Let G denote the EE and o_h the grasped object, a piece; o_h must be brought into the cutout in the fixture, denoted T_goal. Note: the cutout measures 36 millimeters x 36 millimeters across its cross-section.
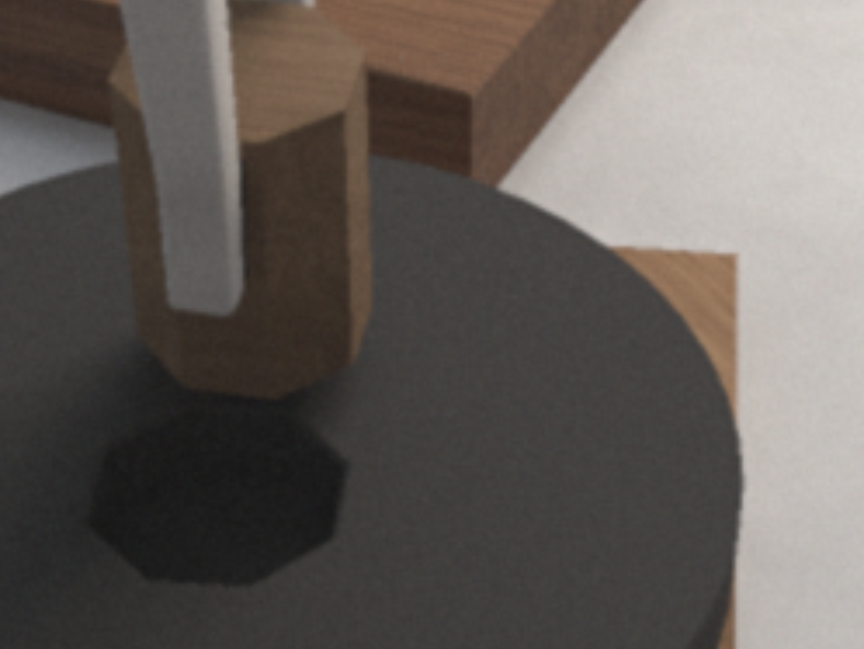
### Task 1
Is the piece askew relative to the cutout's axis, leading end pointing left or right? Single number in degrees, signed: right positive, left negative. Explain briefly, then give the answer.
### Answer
Leading end at (255, 321)
30 mm back along its center line: (245, 165)
If it were straight, that would be at (245, 165)
The difference has a component of 0.0 px left
At about 6.89 px/mm, that's 0.0 / 6.89 = 0.0 mm
Its rear end leans asin(0.0 / 30) = 0° that way
Answer: 0
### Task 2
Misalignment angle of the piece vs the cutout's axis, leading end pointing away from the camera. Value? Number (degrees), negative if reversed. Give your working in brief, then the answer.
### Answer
If it were straight, the piece would be seen about 49° from end-on
It's seen about 49° from end-on
Its rear end leans 49 - 49 = 0°
Answer: 0
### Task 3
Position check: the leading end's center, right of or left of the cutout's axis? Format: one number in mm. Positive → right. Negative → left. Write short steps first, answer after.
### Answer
Leading end at (255, 321), cutout at (216, 491)
Gap along the axis ≈ 6.5 mm
Pushed straight in, it lands at (258, 352)
Its miss has a component of 51.9 px right
Scale that way ≈ 6.62 px/mm
Offset = 51.9 / 6.62 = 7.8 mm
Answer: 7.8
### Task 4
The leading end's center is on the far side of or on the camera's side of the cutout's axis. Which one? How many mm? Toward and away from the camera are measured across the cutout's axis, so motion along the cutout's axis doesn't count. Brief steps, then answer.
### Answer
Leading end at (255, 321), cutout at (216, 491)
Gap along the axis ≈ 6.5 mm
Pushed straight in, it lands at (258, 352)
Its miss has a component of 134.8 px away from the camera
Scale that way ≈ 4.48 px/mm
Offset = 134.8 / 4.48 = 30.1 mm
Answer: 30.1 mm to the far side
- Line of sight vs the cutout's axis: 45°
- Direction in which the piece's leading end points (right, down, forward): [-0.04, 0.71, 0.71]
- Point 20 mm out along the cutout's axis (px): (207, 391)
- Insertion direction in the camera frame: [-0.04, 0.71, 0.71]
